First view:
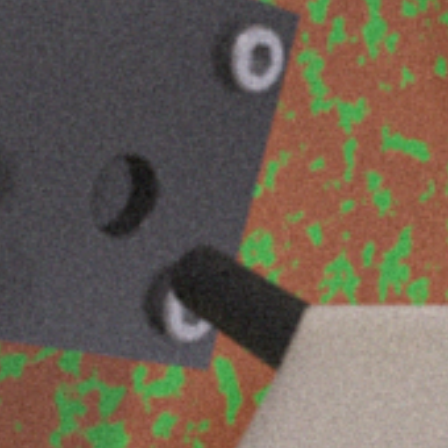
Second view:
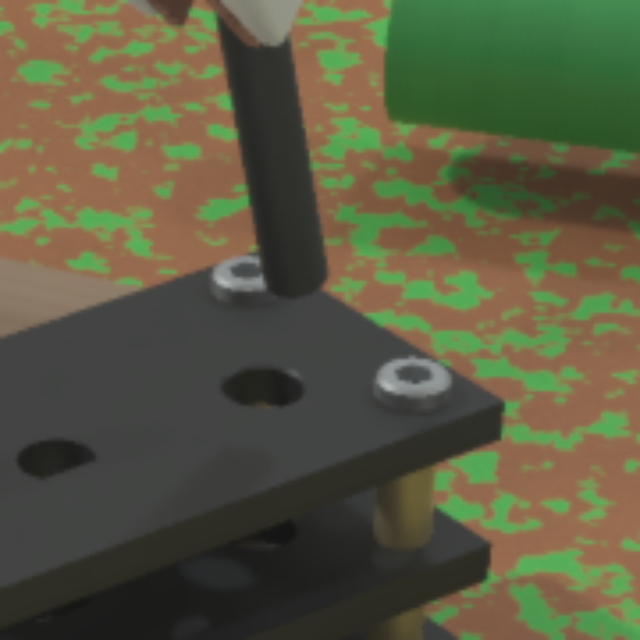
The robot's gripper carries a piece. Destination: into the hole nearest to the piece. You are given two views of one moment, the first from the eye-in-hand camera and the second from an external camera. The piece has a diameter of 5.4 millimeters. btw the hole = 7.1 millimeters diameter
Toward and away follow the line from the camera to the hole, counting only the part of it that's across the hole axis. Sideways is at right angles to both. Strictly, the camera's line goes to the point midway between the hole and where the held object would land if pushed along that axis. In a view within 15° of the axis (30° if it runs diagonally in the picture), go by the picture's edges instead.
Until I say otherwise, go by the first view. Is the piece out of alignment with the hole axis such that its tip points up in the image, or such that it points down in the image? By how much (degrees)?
Up, 6 degrees

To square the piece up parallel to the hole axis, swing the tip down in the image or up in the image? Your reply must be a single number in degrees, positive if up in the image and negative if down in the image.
-6

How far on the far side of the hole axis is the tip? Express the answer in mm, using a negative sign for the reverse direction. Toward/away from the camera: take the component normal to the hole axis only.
-0.3

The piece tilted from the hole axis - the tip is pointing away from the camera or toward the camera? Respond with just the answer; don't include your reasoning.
Away

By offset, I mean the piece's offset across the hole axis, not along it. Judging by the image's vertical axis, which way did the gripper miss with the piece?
Down

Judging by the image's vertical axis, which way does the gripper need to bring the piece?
Up

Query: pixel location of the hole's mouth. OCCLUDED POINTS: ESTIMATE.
(125, 196)

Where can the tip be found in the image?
(198, 276)

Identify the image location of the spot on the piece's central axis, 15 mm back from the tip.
(275, 325)

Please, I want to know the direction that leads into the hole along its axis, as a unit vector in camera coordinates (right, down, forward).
[-0.71, -0.04, 0.70]

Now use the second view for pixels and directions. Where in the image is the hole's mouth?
(263, 386)

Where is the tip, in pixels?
(296, 281)

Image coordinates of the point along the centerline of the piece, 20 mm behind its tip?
(265, 98)

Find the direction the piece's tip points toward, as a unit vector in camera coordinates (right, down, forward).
[0.27, 0.67, 0.69]

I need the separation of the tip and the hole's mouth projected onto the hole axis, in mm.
12.5 mm

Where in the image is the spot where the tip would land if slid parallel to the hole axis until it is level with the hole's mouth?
(290, 409)

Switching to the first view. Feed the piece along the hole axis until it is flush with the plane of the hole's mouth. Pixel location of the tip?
(106, 245)

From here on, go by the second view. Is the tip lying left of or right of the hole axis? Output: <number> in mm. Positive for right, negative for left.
2.4

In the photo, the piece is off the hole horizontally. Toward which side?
The right side
